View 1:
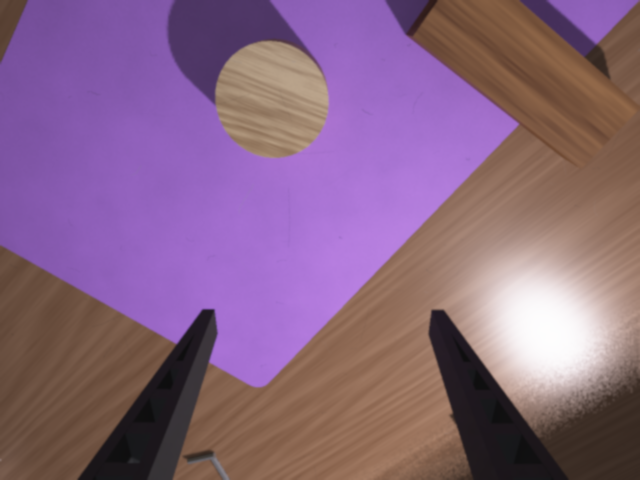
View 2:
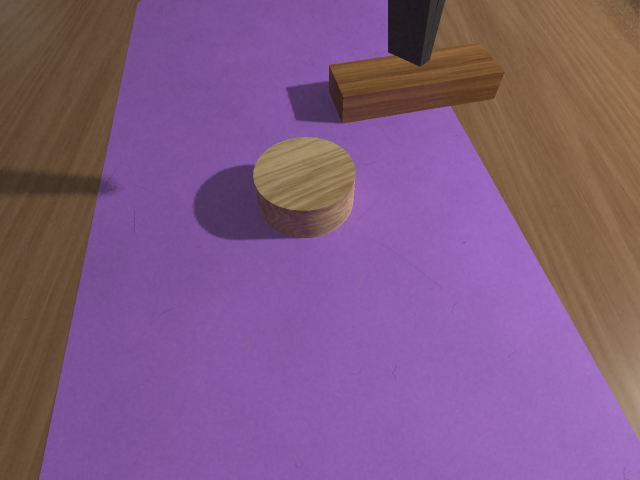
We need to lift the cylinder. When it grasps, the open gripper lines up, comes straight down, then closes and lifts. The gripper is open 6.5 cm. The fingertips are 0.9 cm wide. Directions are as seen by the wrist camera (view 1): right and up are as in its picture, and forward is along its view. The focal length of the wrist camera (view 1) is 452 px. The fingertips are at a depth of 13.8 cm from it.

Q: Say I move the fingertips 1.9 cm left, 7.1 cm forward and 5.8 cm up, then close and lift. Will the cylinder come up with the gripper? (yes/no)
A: no

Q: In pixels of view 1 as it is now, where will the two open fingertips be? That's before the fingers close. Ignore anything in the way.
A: (210, 168) and (351, 168)

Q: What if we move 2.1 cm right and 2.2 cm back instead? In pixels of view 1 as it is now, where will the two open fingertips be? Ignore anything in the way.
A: (279, 336) and (533, 337)

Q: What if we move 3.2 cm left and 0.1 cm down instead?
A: (112, 325) and (325, 325)

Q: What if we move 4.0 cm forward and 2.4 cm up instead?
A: (239, 242) and (405, 242)

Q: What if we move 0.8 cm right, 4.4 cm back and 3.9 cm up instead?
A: (206, 169) and (519, 169)
